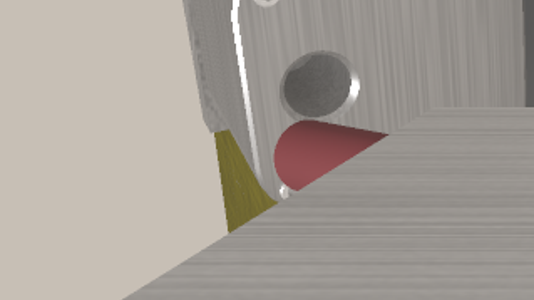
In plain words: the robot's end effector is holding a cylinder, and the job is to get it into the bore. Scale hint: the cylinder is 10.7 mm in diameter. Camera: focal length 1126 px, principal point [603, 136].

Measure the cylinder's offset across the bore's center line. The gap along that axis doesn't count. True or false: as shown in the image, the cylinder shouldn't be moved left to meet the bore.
True
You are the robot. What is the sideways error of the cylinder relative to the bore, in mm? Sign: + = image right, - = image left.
-7.9 mm
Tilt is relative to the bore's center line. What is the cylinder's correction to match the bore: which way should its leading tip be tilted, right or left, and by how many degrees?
Right, 16.3 degrees
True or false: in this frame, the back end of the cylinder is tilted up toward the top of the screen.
True
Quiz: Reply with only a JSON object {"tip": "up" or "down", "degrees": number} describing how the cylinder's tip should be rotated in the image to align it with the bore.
{"tip": "up", "degrees": 14.0}
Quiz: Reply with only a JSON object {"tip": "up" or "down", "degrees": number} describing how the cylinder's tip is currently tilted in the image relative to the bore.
{"tip": "down", "degrees": 14.0}
